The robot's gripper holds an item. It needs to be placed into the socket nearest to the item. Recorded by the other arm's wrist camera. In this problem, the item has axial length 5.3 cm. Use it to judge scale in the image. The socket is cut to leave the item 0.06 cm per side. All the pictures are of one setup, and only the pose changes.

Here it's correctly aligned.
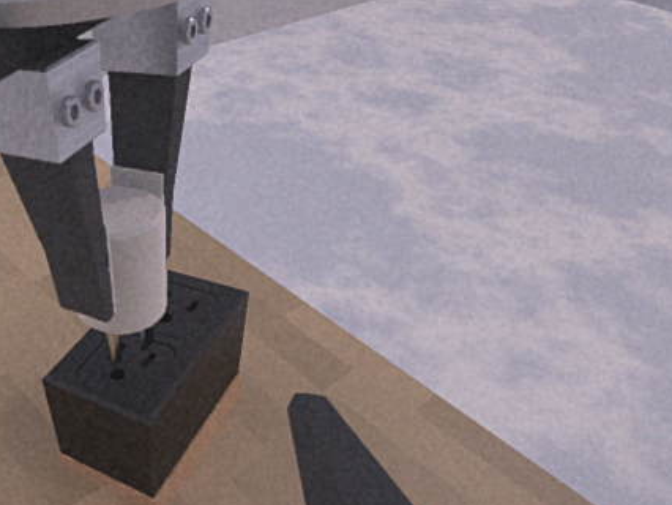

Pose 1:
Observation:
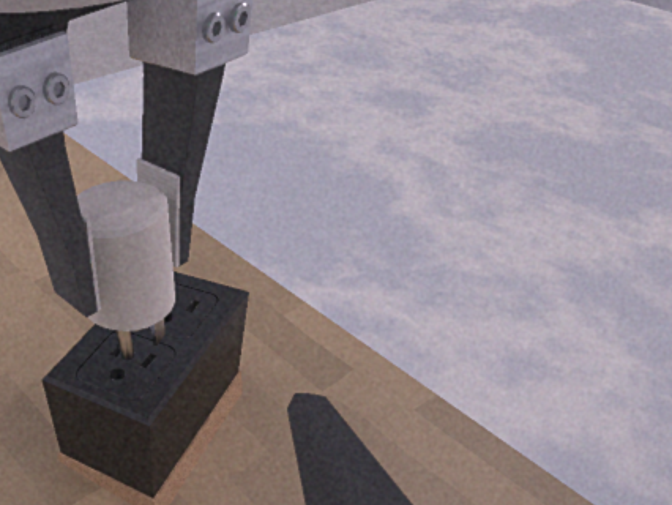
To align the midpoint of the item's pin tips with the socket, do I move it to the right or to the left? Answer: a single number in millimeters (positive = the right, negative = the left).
-4.1
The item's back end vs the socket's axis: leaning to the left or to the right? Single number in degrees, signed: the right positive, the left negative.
-4
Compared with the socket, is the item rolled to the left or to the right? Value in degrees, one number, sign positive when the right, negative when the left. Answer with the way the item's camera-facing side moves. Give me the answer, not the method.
2
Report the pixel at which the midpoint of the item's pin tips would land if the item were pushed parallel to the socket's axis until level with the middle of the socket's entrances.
[137, 363]

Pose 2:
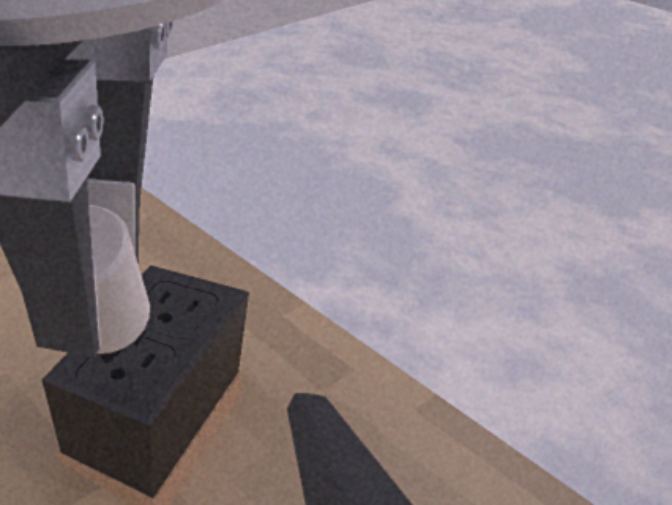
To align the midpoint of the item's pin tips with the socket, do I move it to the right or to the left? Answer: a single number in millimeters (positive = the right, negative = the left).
2.5
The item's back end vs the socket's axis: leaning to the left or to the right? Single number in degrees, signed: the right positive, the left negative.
-9
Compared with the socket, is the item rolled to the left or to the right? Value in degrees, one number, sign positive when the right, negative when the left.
-2
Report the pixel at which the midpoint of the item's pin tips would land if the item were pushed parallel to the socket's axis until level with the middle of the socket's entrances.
[119, 366]

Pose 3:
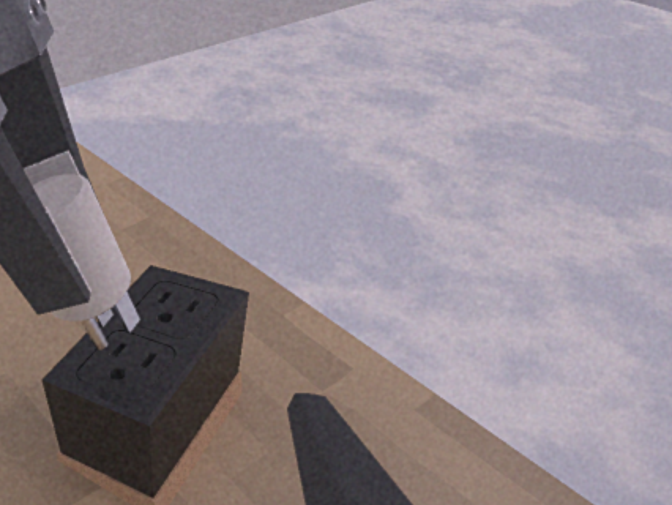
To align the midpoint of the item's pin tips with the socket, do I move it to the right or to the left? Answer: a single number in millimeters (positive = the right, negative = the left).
4.0
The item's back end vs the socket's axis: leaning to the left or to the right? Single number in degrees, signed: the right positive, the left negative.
-17
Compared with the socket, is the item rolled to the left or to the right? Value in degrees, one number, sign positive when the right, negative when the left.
-5
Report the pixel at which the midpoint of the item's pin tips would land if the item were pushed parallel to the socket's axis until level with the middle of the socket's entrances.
[114, 358]

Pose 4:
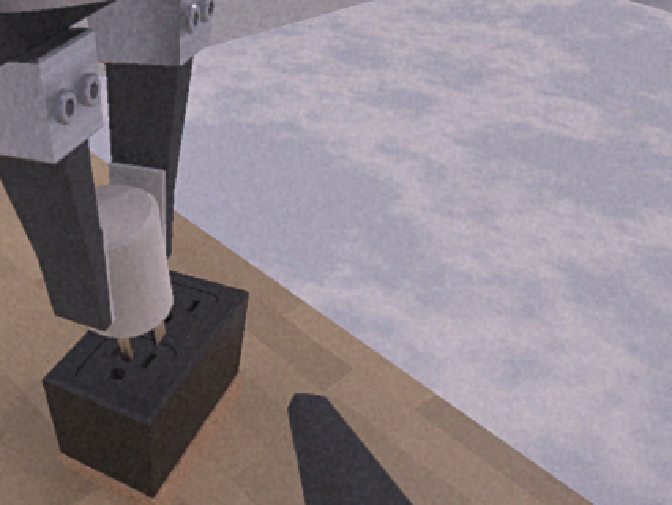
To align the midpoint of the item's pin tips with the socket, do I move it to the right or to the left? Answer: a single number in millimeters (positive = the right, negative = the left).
-4.2
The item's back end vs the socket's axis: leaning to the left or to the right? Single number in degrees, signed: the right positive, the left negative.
-7
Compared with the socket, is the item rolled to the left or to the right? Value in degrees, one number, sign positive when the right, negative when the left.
2
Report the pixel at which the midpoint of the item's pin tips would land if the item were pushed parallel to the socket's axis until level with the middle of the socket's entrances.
[137, 367]

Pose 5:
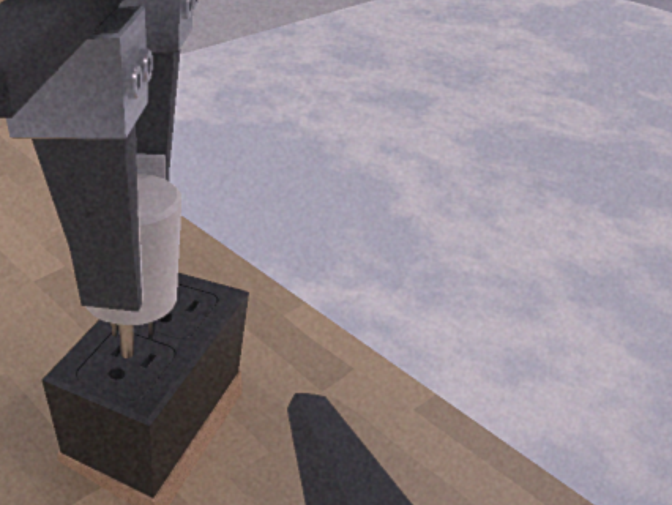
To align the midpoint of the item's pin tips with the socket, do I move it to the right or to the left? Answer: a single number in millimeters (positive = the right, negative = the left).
-2.3
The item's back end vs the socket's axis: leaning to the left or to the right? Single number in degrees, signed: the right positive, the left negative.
2
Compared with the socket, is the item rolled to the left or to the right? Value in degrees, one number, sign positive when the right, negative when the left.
20
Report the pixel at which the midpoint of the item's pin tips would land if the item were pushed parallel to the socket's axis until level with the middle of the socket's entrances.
[132, 365]

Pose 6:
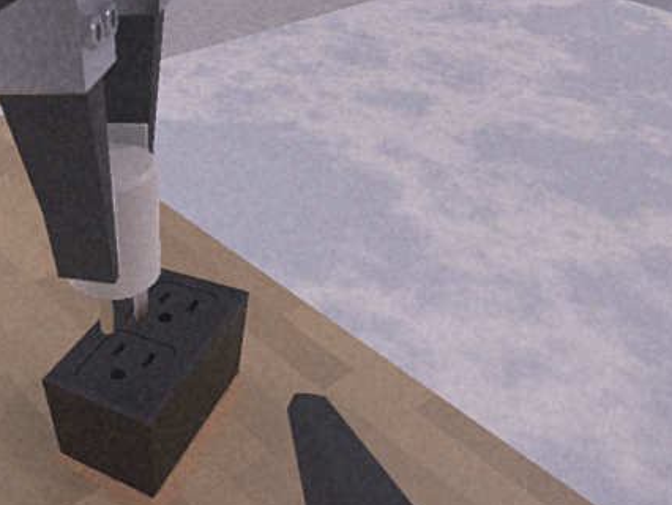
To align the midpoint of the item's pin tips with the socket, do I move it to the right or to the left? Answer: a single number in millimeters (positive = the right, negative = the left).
1.5
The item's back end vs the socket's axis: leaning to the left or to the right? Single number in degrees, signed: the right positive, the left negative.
0
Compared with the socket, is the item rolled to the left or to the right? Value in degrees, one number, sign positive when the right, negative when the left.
1
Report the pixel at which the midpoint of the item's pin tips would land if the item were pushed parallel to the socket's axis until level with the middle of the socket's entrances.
[121, 358]

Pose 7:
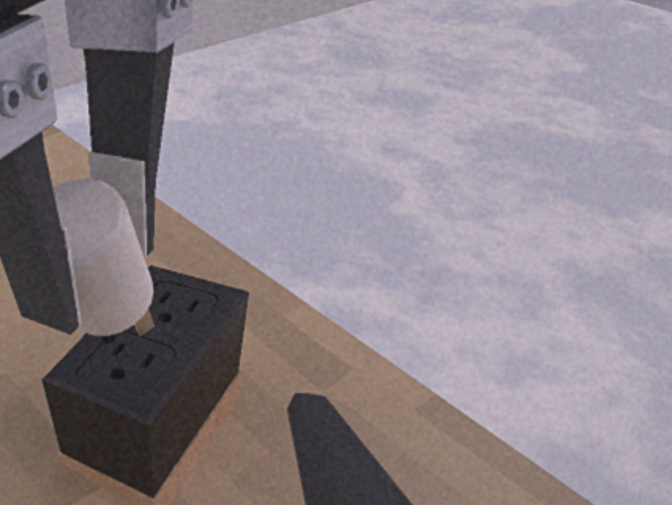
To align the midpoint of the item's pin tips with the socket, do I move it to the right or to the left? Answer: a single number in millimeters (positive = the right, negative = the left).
-0.1
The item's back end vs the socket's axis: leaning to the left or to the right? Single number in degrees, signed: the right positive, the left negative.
-12
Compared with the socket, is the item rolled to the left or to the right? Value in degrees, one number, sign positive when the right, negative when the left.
-27
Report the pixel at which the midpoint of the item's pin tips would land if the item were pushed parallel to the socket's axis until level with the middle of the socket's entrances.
[126, 362]
